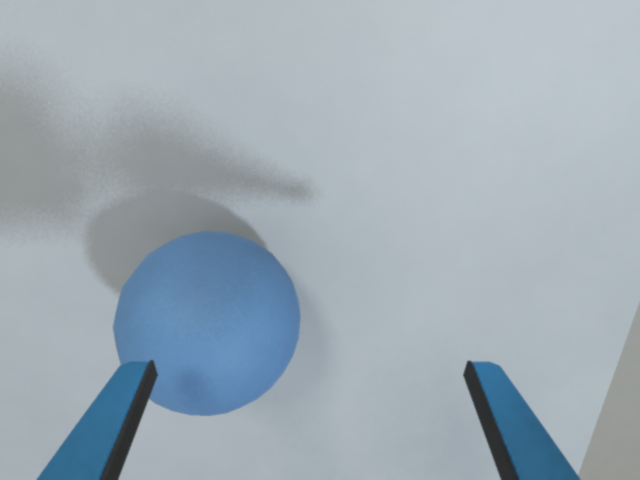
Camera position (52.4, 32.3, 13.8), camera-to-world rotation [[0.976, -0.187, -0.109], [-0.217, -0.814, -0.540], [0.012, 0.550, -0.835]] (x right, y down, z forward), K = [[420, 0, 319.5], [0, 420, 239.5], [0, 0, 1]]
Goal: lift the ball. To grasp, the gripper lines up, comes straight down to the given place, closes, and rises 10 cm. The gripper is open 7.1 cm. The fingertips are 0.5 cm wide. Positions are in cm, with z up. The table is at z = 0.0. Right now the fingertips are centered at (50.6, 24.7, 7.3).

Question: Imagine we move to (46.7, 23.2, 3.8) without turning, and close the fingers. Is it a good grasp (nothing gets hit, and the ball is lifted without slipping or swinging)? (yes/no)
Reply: yes
